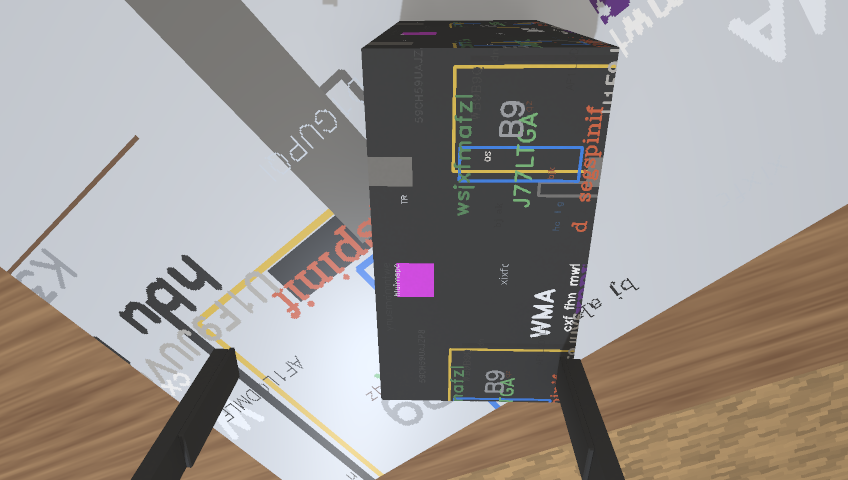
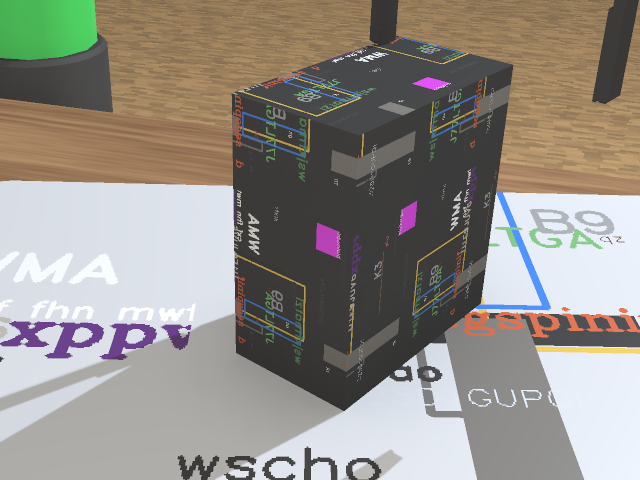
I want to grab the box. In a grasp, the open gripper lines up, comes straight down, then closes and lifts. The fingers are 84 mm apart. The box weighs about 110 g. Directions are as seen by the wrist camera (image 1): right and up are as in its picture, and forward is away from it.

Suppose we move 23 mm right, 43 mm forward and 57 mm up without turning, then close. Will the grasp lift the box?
Yes.

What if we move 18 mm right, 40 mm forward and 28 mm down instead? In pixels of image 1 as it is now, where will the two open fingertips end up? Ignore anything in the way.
[331, 416] and [578, 424]

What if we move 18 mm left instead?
[167, 361] and [486, 371]
